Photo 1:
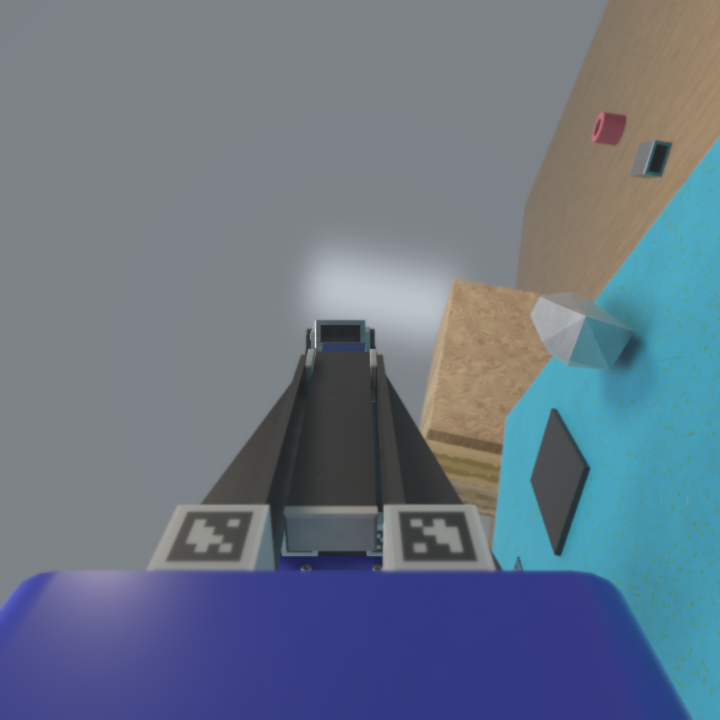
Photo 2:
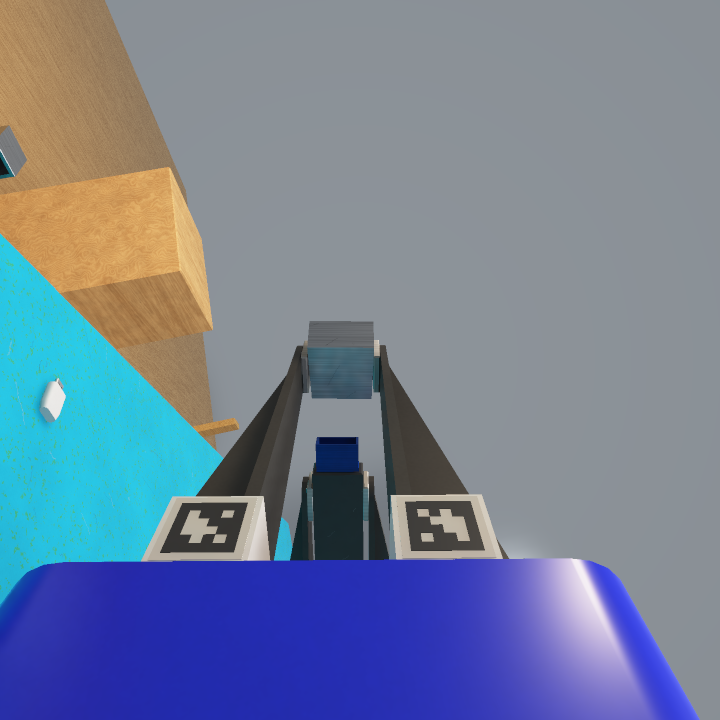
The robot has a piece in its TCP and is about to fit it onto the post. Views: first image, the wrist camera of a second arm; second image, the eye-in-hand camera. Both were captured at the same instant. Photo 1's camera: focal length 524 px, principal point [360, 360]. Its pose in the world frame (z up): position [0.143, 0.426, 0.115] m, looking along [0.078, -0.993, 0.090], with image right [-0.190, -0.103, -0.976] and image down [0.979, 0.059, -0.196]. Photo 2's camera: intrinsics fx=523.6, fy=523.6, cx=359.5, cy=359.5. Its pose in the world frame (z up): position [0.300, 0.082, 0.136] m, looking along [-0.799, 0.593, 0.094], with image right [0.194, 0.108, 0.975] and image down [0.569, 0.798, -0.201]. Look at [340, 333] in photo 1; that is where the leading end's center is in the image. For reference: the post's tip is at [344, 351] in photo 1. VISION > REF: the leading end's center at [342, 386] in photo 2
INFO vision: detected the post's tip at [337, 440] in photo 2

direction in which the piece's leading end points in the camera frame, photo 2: [-0.01, 0.66, 0.75]
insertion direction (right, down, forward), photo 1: [0.00, 0.40, -0.91]
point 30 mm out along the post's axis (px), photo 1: [345, 324]
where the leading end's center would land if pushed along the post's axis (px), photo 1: [338, 354]
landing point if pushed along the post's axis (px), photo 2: [343, 442]
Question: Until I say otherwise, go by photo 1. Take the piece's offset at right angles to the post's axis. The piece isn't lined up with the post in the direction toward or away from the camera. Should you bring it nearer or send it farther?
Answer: Nearer
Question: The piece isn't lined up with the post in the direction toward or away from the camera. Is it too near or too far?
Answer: Too far
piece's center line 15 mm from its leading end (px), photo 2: [341, 359]
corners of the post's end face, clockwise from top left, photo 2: [316, 437], [358, 436], [358, 444], [315, 444]
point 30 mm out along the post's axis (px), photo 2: [335, 365]
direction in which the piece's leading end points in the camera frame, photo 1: [0.02, -0.15, -0.99]
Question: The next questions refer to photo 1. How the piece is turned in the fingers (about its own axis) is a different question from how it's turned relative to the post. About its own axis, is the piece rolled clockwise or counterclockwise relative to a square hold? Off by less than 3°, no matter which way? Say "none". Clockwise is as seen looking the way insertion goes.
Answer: none
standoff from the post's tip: 22.4 mm
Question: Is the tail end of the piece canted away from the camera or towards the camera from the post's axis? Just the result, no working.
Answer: away
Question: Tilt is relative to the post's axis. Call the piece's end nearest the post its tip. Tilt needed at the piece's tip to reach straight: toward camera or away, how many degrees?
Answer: Away, 32°
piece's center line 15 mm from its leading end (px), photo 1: [341, 340]
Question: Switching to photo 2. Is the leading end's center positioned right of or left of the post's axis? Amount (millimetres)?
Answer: 2.1 mm right
